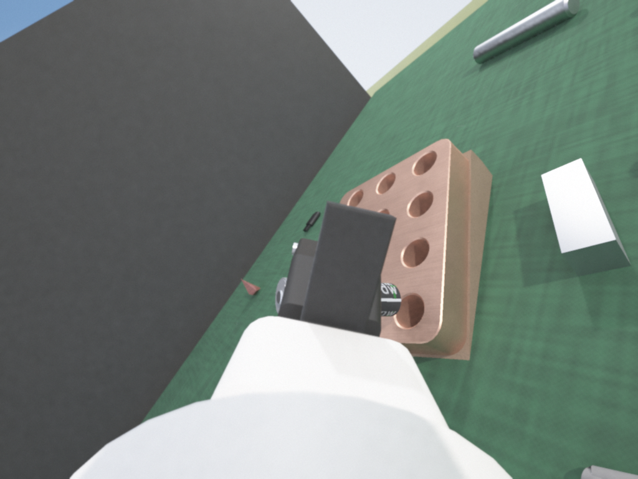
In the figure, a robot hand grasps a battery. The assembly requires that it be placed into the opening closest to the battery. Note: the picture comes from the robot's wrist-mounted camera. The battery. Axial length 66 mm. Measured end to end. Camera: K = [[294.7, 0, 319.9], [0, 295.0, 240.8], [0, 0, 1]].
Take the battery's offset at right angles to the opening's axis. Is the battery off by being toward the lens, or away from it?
Away from the lens, 6.9 mm.
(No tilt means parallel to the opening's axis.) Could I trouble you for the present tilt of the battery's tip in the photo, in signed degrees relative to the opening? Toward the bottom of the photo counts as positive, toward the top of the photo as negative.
-20.7°
